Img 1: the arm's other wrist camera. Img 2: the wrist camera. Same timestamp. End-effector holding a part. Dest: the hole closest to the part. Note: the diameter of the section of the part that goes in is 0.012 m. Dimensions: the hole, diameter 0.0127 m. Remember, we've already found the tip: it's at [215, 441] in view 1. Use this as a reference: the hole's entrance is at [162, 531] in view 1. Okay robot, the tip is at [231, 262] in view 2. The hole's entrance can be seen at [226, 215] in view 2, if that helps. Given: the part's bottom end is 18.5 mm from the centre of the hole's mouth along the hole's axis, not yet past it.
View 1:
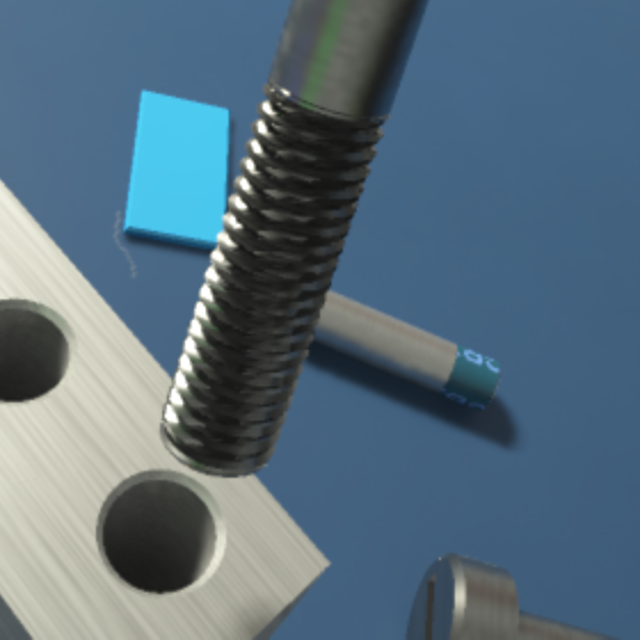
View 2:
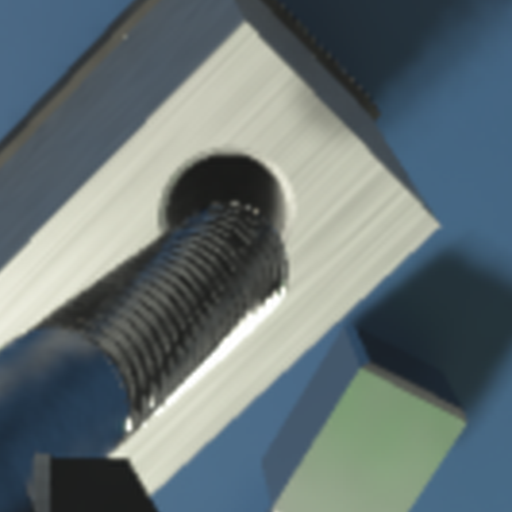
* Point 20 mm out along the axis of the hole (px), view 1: [212, 441]
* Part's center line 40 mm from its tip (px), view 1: [336, 72]
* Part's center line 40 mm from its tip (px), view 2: [48, 409]
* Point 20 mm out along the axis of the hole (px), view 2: [242, 273]
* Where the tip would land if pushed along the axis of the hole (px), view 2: [217, 209]
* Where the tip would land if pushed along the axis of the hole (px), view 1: [168, 523]
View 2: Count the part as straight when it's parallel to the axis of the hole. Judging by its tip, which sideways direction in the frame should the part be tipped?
Left
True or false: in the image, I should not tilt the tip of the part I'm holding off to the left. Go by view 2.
False
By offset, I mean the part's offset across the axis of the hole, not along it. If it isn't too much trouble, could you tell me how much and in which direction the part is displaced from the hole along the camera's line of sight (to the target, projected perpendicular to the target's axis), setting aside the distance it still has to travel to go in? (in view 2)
0.8 mm toward the camera
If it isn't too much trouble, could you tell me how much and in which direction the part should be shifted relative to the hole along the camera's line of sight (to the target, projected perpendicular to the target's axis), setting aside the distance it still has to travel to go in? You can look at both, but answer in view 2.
0.8 mm away from the camera
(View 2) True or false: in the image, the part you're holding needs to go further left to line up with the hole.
False
